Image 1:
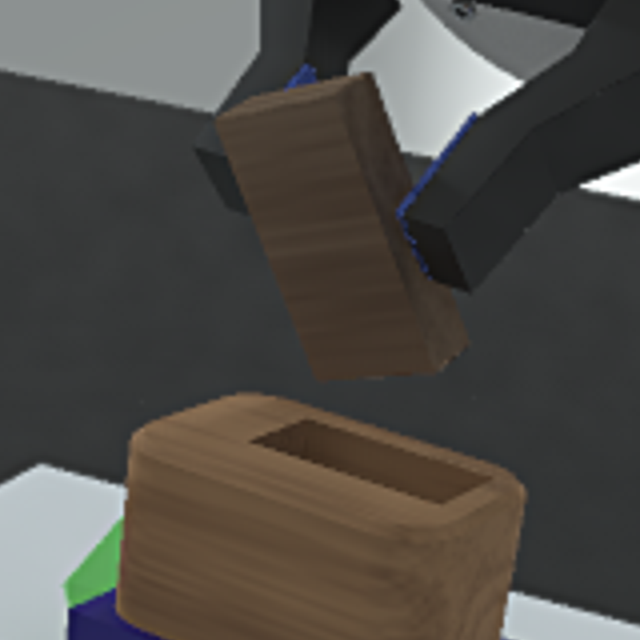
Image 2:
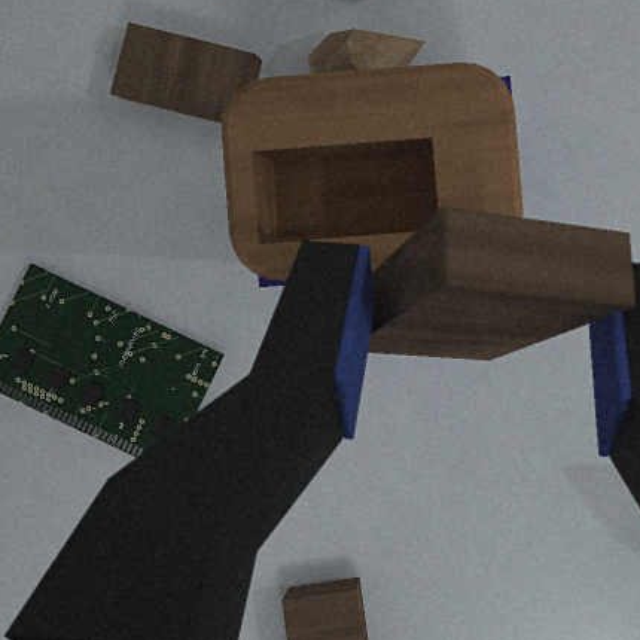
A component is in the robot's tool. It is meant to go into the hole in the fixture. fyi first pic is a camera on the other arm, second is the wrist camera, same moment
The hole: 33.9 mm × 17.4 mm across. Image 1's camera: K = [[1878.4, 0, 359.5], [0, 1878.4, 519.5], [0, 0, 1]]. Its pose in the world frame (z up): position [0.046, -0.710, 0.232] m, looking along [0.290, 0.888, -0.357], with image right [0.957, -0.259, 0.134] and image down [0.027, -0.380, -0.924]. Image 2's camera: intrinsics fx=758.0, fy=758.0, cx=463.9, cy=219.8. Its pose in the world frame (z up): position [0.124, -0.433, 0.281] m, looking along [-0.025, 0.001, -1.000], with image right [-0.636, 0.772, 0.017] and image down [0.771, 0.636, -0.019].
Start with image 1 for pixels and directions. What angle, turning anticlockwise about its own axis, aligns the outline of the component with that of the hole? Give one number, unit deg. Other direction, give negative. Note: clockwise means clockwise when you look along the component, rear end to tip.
8
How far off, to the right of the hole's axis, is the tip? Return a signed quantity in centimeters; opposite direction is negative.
0.12
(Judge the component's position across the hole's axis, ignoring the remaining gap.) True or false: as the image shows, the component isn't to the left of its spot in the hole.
True
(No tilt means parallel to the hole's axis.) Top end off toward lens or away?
toward
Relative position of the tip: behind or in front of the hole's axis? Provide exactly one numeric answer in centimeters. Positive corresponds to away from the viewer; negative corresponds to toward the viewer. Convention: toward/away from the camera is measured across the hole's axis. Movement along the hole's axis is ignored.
2.87
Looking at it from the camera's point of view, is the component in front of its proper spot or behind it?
behind
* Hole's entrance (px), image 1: [370, 459]
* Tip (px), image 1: [392, 364]
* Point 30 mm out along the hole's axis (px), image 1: [398, 267]
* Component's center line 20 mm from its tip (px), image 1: [350, 253]
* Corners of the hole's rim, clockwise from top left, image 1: [246, 441], [307, 418], [495, 478], [441, 505]
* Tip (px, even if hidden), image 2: [420, 328]
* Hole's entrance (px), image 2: [345, 190]
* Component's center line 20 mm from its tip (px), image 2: [462, 304]
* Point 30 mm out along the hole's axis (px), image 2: [317, 178]
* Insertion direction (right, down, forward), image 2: [-0.02, 0.02, 1.00]
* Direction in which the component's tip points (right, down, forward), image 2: [-0.38, 0.31, 0.87]
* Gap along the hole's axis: 0.70 cm
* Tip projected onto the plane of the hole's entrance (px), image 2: [421, 323]
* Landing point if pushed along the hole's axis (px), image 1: [386, 405]
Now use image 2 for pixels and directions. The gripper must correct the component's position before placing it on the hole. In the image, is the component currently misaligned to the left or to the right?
To the right
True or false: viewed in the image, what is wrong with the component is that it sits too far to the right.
True
